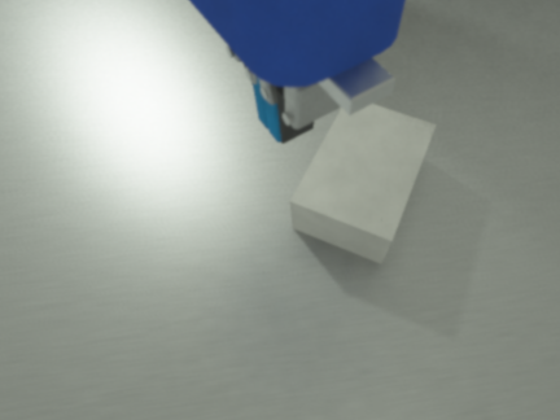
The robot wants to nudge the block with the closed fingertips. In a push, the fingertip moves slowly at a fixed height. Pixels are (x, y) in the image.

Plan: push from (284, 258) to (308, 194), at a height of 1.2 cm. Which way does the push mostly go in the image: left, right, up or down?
up

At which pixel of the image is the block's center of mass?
(364, 176)

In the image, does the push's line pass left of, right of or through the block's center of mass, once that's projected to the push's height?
Left of it

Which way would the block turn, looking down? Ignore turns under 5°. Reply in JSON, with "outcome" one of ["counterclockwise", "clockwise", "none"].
{"outcome": "clockwise"}
